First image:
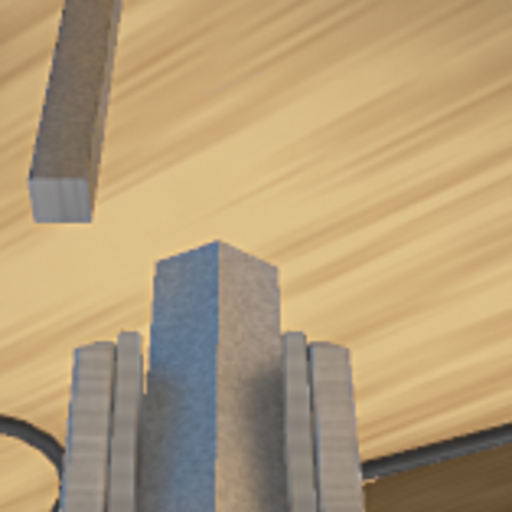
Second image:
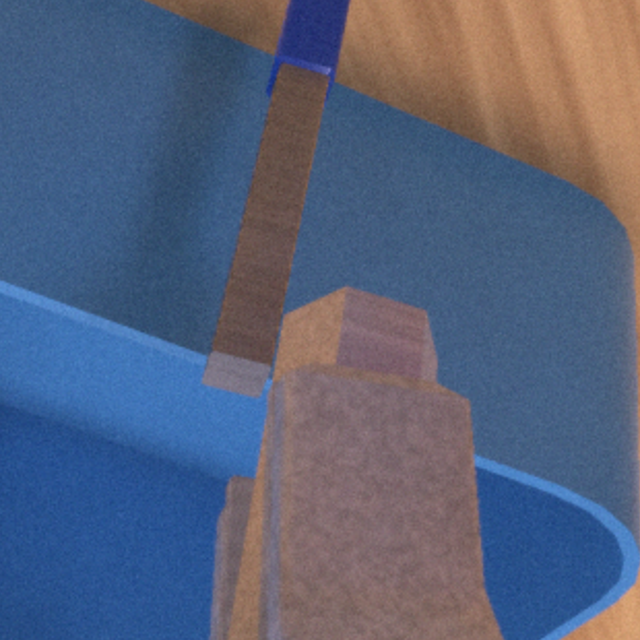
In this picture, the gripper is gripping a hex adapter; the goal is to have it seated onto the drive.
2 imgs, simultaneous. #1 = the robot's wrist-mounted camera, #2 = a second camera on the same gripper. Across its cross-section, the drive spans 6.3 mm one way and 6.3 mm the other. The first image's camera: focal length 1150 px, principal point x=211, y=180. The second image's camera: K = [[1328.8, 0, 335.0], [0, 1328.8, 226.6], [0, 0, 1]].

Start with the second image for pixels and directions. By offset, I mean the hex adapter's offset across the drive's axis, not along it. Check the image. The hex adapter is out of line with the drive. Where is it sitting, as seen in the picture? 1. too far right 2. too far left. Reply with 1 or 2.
1
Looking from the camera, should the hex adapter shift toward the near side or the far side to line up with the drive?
Far side
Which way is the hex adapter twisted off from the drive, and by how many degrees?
Clockwise, 4.5°
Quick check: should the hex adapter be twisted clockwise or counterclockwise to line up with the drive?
counterclockwise
